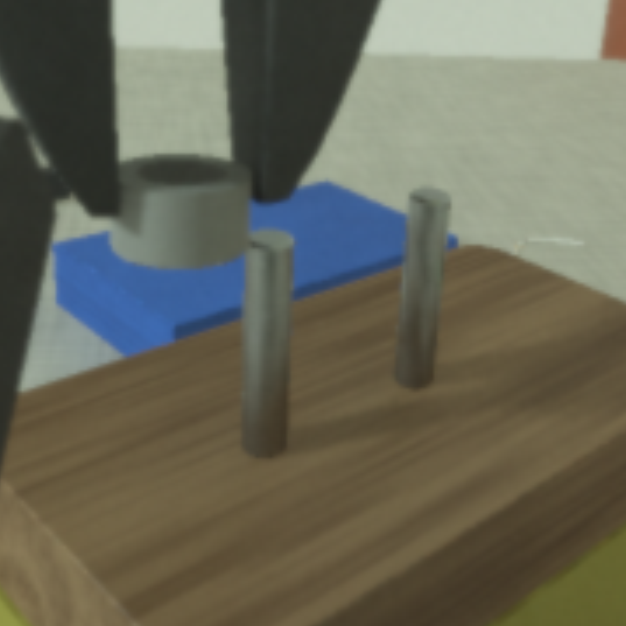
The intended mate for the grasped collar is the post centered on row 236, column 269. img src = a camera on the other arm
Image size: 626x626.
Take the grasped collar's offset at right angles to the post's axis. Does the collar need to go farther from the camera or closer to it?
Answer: Farther from the camera, by 5.0 mm.
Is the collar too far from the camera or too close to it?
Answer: Too close to the camera, by 5.0 mm.
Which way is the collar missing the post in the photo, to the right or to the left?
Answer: It's missing it to the left.
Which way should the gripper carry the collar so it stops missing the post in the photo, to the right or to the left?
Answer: It should carry it to the right.
